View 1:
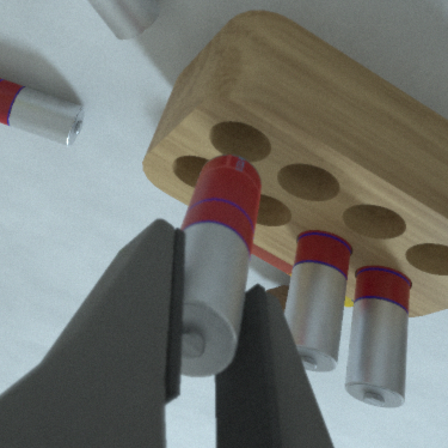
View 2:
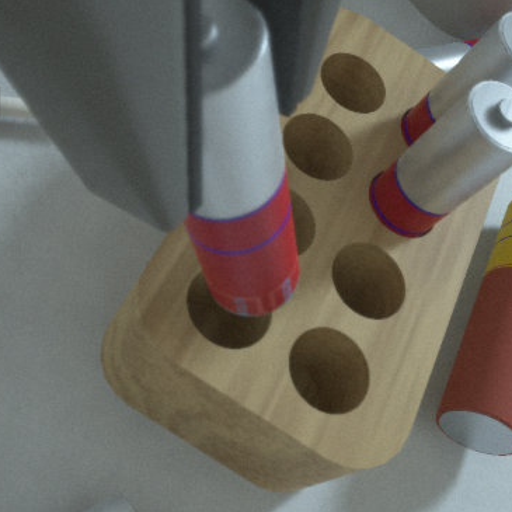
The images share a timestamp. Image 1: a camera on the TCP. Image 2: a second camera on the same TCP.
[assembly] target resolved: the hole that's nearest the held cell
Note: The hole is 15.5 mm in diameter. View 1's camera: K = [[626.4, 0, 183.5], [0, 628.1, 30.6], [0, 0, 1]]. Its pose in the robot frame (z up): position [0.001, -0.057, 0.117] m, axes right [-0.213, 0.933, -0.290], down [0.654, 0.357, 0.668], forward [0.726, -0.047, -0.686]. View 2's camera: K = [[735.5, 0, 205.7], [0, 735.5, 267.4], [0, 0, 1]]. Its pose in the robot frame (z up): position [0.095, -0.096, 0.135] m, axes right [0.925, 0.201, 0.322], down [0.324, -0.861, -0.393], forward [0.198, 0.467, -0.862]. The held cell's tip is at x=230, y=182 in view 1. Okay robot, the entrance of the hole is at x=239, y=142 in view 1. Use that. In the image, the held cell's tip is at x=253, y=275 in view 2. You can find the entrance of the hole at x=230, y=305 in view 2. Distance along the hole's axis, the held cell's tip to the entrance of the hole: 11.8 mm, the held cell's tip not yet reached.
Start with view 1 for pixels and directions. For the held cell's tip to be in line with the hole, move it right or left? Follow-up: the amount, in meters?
0.000 m
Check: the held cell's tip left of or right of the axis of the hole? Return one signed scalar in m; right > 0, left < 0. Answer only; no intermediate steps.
0.000
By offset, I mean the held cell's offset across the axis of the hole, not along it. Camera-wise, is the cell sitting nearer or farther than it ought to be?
nearer
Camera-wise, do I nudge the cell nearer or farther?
farther
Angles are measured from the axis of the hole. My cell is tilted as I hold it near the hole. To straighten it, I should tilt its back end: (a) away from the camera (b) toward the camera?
a
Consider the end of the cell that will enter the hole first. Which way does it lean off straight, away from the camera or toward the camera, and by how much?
Away from the camera, 28.9°
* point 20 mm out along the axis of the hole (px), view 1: x=218, y=214
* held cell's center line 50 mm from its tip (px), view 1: x=189, y=340
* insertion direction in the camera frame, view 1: [0.29, -0.67, 0.69]
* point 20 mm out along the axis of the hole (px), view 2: x=278, y=257
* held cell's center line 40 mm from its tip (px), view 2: x=209, y=107
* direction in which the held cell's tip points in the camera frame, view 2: [0.17, 0.46, 0.87]
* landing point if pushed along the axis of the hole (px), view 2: x=227, y=302
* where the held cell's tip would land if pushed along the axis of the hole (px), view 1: x=242, y=141
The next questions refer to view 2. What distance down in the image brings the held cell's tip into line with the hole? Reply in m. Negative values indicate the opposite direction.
0.001
